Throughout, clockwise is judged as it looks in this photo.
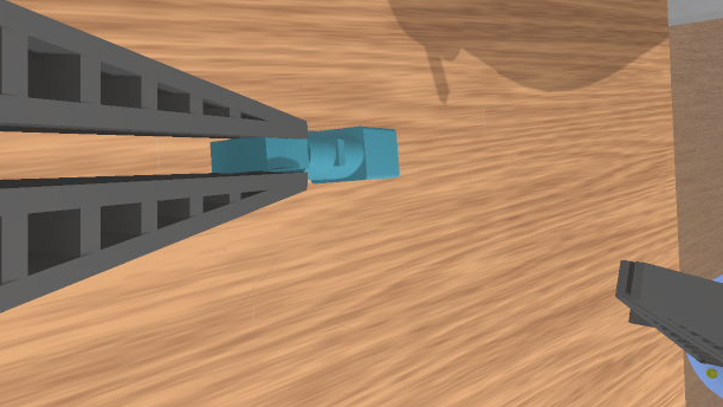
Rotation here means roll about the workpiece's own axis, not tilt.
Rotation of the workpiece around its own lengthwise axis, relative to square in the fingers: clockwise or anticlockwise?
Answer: anticlockwise

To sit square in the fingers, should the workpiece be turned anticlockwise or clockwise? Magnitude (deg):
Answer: clockwise, 5°
